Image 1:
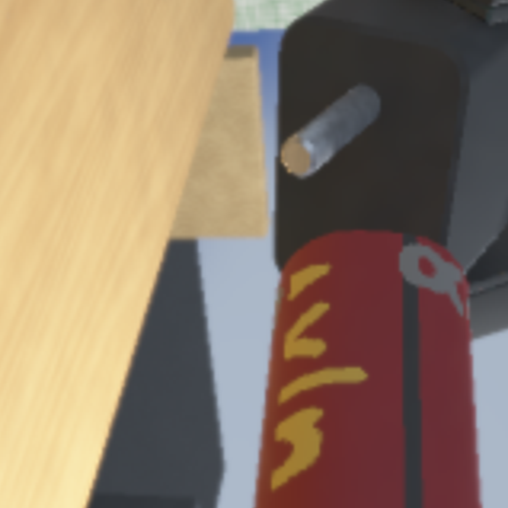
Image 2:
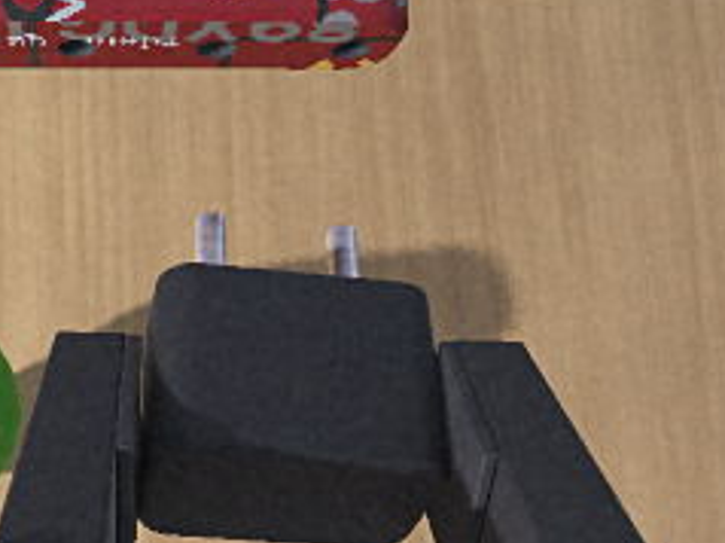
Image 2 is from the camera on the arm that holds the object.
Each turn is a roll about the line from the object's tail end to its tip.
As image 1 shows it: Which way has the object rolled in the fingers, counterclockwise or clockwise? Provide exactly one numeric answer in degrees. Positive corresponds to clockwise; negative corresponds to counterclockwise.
-7

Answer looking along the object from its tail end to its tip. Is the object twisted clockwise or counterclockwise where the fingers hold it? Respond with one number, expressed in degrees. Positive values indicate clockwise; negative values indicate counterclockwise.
7

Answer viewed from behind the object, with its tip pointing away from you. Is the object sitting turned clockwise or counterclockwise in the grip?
Clockwise
